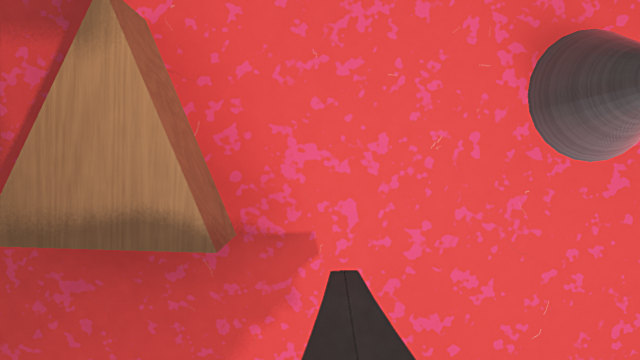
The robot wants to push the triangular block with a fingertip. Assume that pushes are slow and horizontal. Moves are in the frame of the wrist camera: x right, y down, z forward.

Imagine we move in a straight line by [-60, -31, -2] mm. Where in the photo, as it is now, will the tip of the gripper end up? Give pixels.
[165, 187]

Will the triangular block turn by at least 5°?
Yes

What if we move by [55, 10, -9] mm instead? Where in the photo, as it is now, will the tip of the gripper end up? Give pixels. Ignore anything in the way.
[516, 316]
